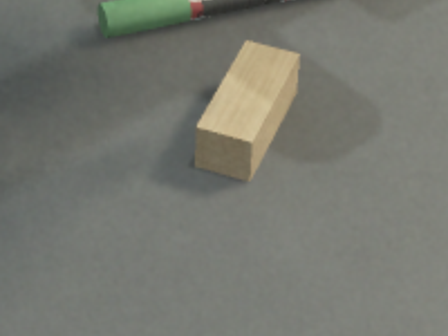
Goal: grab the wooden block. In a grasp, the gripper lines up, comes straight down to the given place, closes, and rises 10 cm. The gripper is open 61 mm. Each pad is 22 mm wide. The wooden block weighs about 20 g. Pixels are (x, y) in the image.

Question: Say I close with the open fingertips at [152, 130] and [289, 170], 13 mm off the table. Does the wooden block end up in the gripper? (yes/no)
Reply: yes
